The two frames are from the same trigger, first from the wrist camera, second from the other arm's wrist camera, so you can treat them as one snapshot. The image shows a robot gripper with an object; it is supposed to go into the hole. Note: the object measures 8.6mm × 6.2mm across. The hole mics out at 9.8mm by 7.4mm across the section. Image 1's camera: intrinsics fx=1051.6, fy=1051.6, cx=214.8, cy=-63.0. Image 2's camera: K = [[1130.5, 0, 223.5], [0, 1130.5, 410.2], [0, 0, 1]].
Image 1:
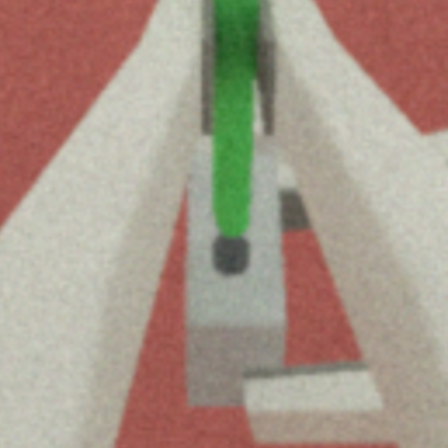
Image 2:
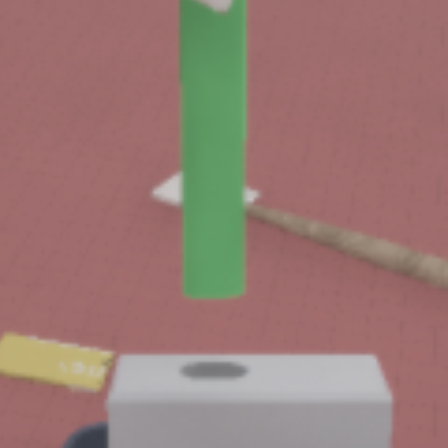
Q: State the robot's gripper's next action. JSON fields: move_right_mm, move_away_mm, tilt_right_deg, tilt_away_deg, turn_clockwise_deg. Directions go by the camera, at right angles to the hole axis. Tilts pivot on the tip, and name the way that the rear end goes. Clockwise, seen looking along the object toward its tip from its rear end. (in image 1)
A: {"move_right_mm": 0.1, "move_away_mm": 0.0, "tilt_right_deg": 0, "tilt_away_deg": 0, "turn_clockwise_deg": 15}

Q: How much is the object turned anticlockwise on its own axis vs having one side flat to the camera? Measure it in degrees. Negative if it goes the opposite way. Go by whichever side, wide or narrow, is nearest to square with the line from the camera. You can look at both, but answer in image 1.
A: 16

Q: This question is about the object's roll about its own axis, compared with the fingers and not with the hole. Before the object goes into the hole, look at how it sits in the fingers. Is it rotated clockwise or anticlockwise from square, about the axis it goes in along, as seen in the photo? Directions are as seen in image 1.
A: It's rotated anticlockwise from square.
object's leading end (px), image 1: [231, 216]
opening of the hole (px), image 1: [230, 253]
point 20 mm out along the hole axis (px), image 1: [232, 187]
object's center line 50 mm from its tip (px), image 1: [235, 16]
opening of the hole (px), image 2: [214, 370]
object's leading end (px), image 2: [213, 292]
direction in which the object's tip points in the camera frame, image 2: [0.00, 0.93, 0.36]
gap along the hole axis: 12 mm
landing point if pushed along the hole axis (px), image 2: [214, 370]
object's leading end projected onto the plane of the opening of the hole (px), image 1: [230, 253]
